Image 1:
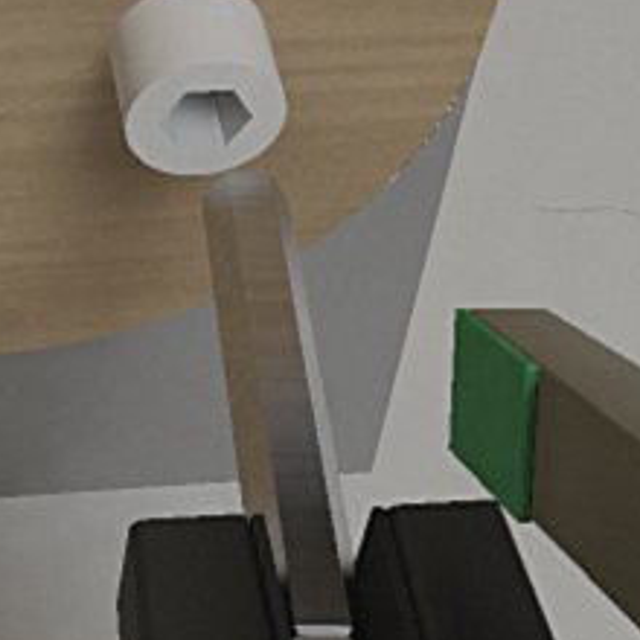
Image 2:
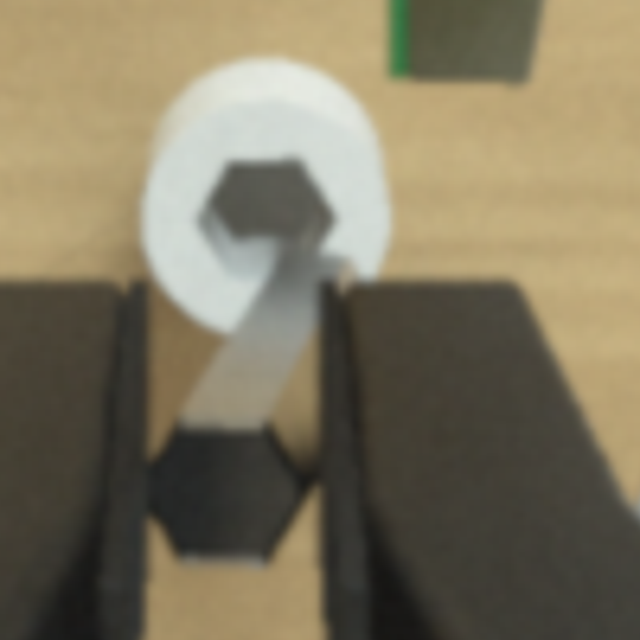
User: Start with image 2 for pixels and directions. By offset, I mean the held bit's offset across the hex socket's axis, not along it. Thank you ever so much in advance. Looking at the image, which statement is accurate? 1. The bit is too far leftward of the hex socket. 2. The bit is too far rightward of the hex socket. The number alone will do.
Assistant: 2

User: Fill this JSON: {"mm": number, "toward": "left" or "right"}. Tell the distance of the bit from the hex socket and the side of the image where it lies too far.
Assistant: {"mm": 2.4, "toward": "right"}

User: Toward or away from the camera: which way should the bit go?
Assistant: Toward the camera

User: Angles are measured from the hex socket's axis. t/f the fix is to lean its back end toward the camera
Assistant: false

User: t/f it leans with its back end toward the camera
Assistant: true

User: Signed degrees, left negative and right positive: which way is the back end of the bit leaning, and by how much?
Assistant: -5°
